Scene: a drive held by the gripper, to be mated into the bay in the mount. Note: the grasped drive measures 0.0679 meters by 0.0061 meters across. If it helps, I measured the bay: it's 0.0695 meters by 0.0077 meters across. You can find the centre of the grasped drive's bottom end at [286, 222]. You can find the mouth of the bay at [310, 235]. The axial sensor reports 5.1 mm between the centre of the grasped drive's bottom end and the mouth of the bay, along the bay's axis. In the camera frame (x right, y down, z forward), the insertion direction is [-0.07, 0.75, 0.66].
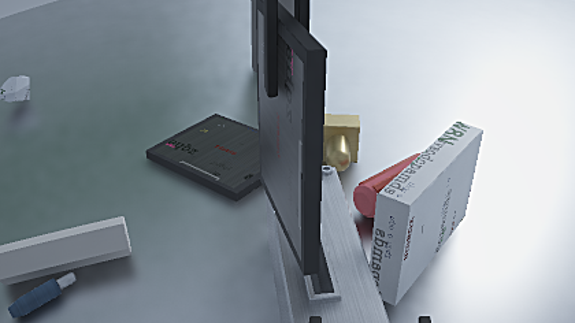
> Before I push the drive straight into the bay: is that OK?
Not yet. Turn the drive 9° clockwise, as seen from its upper end. Shift the drive 9.9 mm right and 2.7 mm to the near side. Then push it straight in.

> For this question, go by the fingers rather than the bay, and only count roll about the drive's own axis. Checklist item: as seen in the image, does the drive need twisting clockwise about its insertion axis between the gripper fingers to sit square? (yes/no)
Yes

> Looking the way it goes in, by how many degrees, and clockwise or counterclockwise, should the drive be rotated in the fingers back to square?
It should be rotated 6° clockwise back to square.
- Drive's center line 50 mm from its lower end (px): [285, 113]
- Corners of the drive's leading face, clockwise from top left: [260, 180], [273, 178], [319, 273], [303, 276]
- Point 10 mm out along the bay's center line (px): [310, 216]
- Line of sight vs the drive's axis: 53°
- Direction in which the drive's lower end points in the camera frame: [-0.07, 0.75, 0.66]
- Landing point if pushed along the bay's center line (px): [286, 231]
